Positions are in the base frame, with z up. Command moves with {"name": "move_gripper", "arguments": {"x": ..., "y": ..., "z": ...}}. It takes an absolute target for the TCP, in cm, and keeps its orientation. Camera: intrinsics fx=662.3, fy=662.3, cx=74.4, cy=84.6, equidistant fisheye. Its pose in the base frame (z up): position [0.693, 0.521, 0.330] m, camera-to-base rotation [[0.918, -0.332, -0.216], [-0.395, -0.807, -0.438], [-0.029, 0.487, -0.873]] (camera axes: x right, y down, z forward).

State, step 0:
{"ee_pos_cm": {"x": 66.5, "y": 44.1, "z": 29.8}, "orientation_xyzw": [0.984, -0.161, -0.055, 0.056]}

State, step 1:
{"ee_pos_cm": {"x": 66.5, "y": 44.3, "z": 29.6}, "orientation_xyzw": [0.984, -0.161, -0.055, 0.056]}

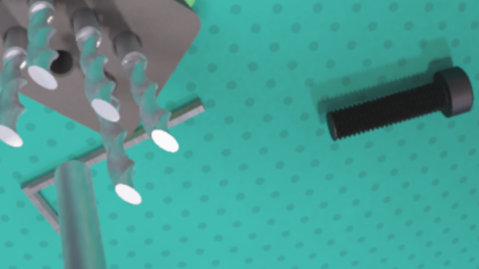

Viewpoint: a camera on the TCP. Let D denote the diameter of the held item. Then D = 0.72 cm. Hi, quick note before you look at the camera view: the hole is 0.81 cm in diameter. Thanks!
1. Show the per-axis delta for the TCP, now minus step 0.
{"x": 0.0, "y": 0.2, "z": -0.2}
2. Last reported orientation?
[0.984, -0.161, -0.055, 0.056]
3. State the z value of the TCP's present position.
29.6 cm
